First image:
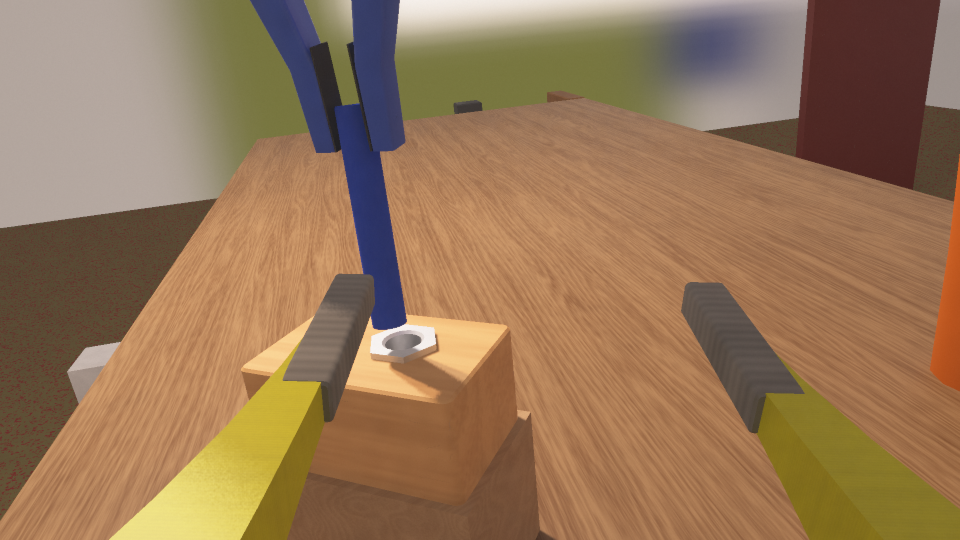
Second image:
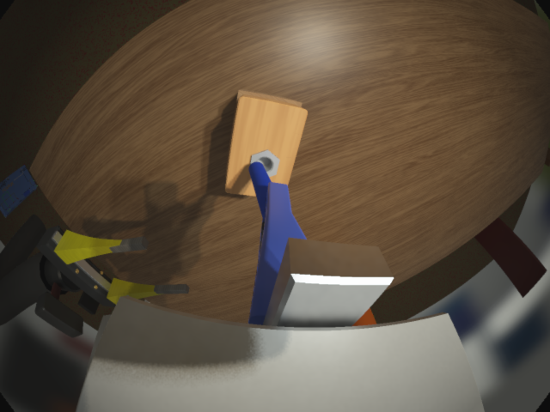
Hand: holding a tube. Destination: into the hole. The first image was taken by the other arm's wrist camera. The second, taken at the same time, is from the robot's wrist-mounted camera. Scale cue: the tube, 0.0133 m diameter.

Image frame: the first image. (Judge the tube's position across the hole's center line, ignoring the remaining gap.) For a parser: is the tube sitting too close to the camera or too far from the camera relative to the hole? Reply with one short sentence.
It is too close to the camera.
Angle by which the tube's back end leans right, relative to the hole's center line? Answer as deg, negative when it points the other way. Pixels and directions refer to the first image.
-1
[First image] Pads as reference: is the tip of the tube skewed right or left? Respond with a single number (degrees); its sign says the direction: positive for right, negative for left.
4
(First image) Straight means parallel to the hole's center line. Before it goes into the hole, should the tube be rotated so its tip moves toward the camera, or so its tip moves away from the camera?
It should be rotated so its tip moves away from the camera.
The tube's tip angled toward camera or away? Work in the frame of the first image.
toward
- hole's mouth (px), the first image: [403, 339]
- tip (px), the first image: [389, 323]
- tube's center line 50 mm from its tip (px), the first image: [368, 195]
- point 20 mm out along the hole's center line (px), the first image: [396, 294]
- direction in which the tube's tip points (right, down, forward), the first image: [0.12, 0.96, 0.25]
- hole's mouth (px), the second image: [264, 165]
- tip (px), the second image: [256, 168]
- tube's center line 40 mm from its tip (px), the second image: [264, 188]
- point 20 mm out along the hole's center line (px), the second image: [266, 174]
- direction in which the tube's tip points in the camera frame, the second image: [-0.21, -0.50, 0.84]
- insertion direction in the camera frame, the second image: [-0.11, -0.55, 0.83]
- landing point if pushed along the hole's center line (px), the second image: [256, 164]
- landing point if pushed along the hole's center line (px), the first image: [393, 348]
